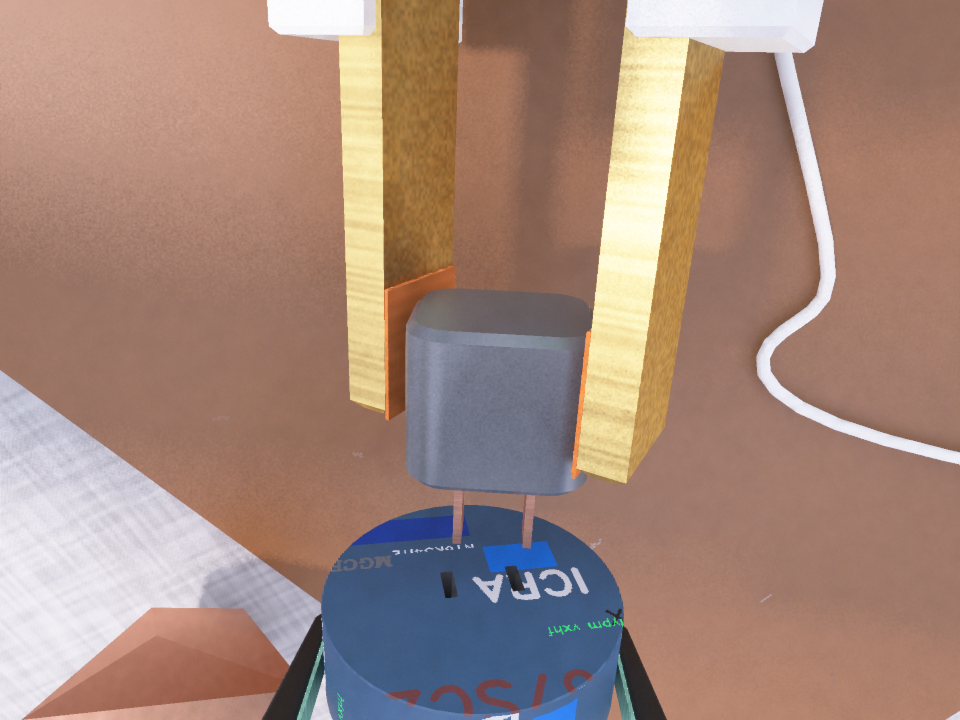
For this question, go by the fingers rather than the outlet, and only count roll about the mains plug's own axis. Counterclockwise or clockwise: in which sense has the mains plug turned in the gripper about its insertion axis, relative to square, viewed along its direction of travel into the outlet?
Counterclockwise
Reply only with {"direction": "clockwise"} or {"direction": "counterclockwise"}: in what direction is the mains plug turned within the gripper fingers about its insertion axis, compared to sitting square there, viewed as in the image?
{"direction": "counterclockwise"}
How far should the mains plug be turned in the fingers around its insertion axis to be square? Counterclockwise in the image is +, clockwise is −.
-26°
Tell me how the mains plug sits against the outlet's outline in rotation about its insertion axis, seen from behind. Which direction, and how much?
Clockwise, 14 degrees
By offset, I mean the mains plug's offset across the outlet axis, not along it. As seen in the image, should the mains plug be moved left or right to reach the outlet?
Left
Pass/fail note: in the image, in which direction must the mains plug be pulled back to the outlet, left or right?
Left
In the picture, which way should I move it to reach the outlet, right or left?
left
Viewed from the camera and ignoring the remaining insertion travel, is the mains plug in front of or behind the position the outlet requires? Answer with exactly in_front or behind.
behind
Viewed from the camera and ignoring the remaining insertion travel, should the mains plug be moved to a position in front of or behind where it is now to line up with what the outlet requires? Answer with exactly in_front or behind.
in_front
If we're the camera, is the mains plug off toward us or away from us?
away from us
